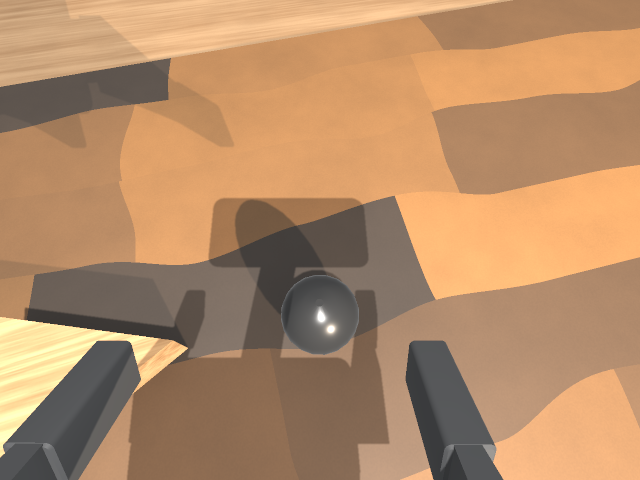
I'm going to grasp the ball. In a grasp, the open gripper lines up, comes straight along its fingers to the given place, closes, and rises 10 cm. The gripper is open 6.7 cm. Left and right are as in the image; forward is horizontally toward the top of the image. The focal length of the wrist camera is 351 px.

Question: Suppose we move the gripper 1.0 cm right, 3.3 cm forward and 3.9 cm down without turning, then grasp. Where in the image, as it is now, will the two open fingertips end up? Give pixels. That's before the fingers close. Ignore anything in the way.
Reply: [231, 287] and [403, 286]

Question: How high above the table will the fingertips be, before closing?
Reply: 3.2 cm

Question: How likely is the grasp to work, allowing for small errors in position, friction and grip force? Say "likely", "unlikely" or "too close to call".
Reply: unlikely
